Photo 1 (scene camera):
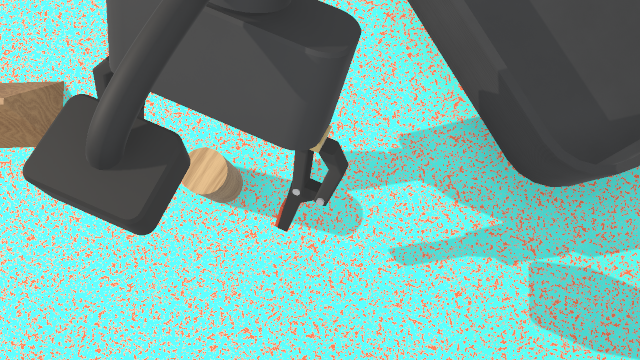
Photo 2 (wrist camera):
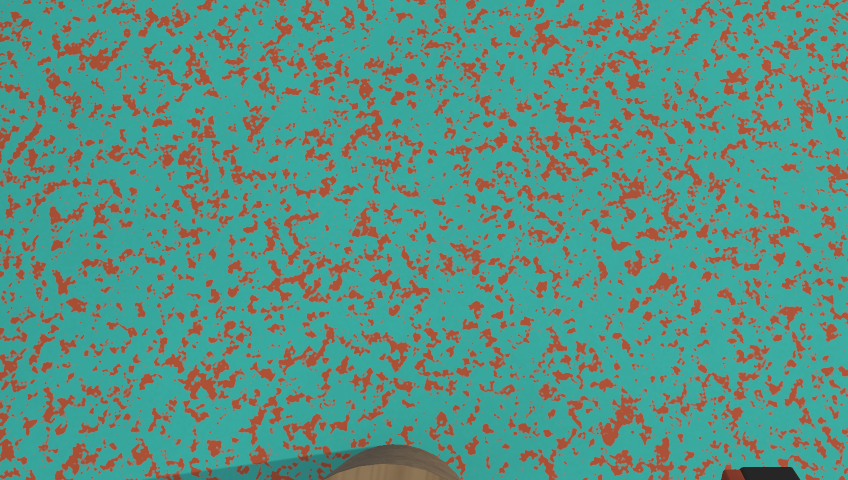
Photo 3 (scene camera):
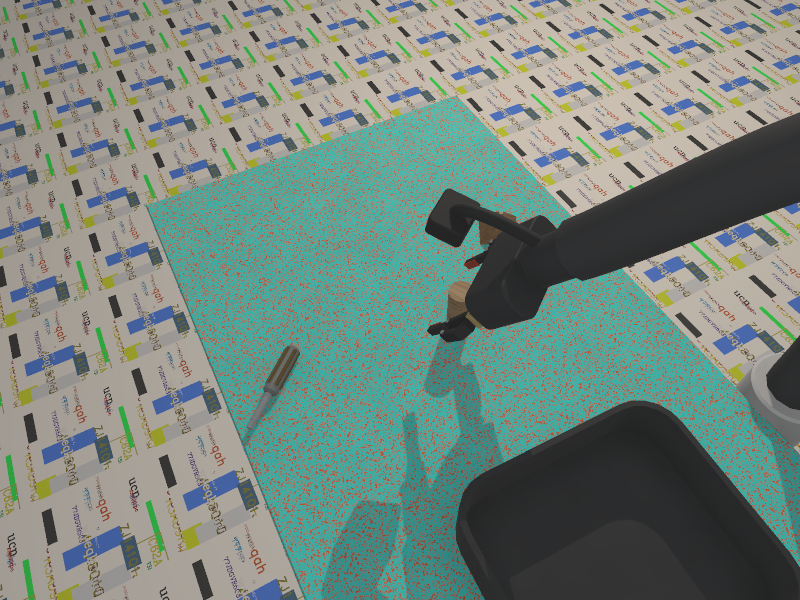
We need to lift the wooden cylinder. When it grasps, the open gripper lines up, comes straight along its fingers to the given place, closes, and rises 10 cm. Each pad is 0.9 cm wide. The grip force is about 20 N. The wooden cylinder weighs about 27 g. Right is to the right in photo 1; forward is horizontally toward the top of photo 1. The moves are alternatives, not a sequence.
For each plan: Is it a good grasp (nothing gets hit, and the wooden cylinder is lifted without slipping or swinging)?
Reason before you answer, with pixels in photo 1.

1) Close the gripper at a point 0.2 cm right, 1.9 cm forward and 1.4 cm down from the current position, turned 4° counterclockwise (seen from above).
Open fingertips: (152, 144) and (283, 190)
Their height above the table: 3.9 cm
Way in: clear.
The fingers overlap it by 1.8 cm from their tips.
Width at the pads: 2.9 cm
Once gripped, the pads press on it about 20° from head-on.
Weight: about 27 g
Center of mass: (214, 177)
The pads can hold that.
Answer: Yes.

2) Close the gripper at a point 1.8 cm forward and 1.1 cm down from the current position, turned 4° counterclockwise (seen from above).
Open fingertips: (147, 144) and (280, 190)
Their height above the table: 4.3 cm
Way in: clear.
The fingers overlap it by 2.1 cm from their tips.
Width at the pads: 2.9 cm
Once gripped, the pads press on it about 10° from head-on.
Weight: about 27 g
Center of mass: (214, 177)
The pads can hold that.
Answer: Yes.

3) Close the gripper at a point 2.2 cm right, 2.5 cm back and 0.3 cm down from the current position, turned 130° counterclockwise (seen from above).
Open fingertips: (223, 161) and (262, 303)
Their height above the table: 5.1 cm
Way in: a finger hits the wooden cylinder at (194, 152).
Answer: No.

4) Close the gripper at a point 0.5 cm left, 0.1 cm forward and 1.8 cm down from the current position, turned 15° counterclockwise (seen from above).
Open fingertips: (140, 184) and (277, 203)
Their height above the table: 3.6 cm
Way in: clear.
The fingers overlap it by 3.8 cm from their tips.
Width at the pads: 2.9 cm
Once gripped, the pads press on it head-on.
Weight: about 27 g
Center of mass: (214, 177)
The pads can hold that.
Answer: Yes.

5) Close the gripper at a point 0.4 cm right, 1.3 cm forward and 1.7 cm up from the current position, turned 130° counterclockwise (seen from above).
Open fingertips: (191, 96) and (230, 243)
Their height above the table: 7.1 cm
Way in: clear.
Between the pads: nothing. They close 0.8 cm short of it.
Answer: No.

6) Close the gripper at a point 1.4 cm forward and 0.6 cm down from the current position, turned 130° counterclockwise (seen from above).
Open fingertips: (194, 105) and (230, 242)
Their height above the table: 4.8 cm
Way in: clear.
The fingers overlap it by 2.2 cm from their tips.
Width at the pads: 3.0 cm
Once gripped, the pads press on it head-on.
Weight: about 27 g
Center of mass: (214, 177)
The pads can hold that.
Answer: Yes.

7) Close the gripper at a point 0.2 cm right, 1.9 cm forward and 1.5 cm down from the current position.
Open fingertips: (156, 140) and (282, 194)
Their height above the table: 3.9 cm
Way in: clear.
The fingers overlap it by 1.8 cm from their tips.
Width at the pads: 2.8 cm
Once gripped, the pads press on it about 15° from head-on.
Weight: about 27 g
Center of mass: (214, 177)
The pads can hold that.
Answer: Yes.

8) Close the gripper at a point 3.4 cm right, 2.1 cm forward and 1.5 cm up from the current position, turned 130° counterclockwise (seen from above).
Open fingertips: (238, 84) and (279, 229)
Their height above the table: 6.9 cm
Way in: clear.
Between the pads: nothing. They close 1.7 cm to the side of it.
Answer: No.
